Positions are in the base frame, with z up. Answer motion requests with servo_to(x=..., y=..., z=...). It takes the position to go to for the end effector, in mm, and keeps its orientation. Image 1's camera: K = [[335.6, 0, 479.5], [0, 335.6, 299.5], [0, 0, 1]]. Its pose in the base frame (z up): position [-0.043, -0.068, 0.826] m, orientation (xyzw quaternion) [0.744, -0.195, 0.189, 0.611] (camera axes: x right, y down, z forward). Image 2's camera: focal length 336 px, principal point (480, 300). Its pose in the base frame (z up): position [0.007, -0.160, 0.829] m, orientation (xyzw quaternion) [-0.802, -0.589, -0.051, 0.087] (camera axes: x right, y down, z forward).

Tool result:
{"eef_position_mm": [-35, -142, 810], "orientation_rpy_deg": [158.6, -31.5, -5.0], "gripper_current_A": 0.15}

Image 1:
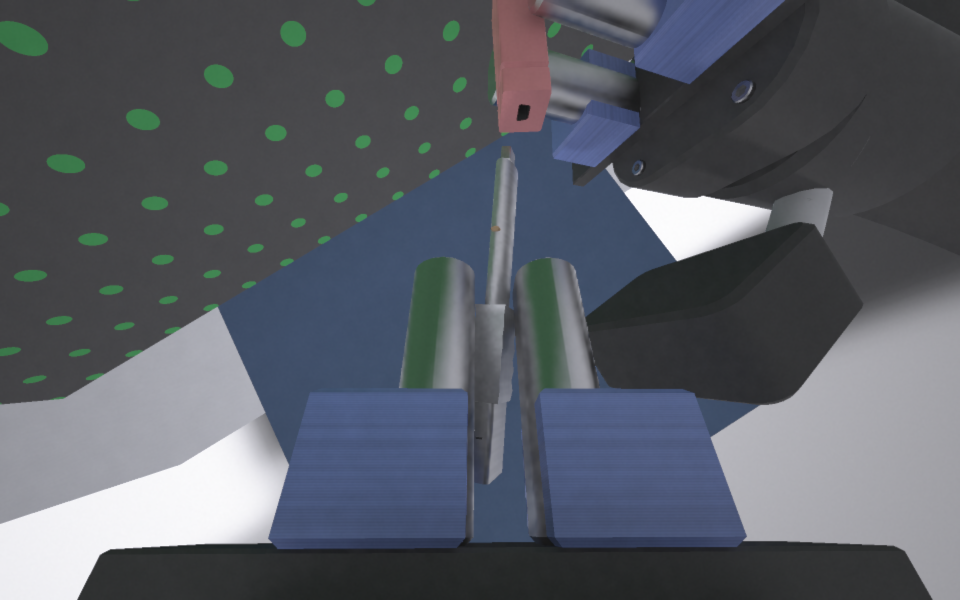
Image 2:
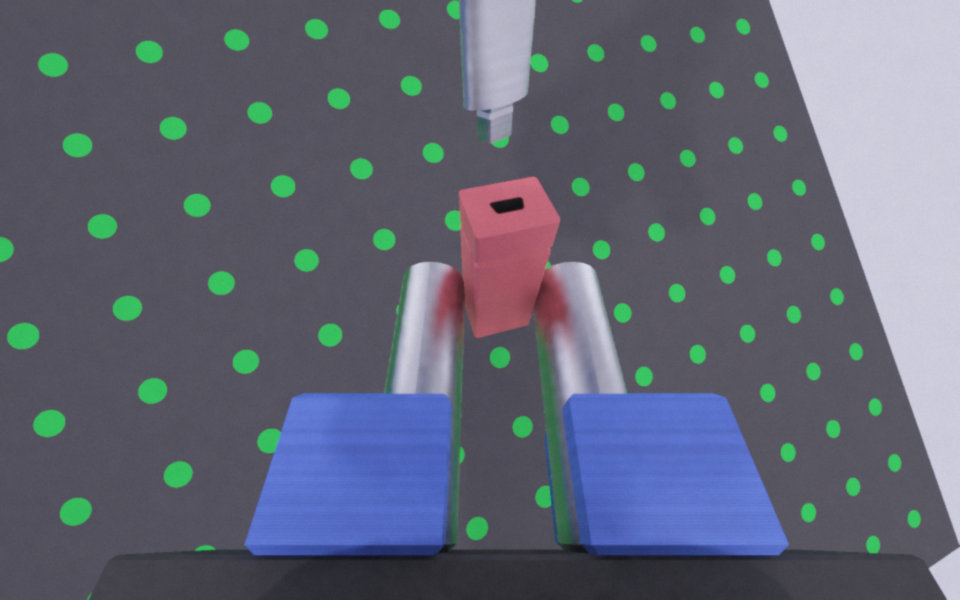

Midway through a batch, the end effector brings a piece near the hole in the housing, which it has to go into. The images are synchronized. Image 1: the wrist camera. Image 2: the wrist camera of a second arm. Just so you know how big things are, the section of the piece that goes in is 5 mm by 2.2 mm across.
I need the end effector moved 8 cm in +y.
servo_to(x=-35, y=-62, z=810)
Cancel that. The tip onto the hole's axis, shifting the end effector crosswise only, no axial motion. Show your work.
Now at [-35, -142, 810]
Move by [4, 1, 2]
x: -35 + 4 = -31
y: -142 + 1 = -141
z: 810 + 2 = 812
=> servo_to(x=-31, y=-141, z=812)
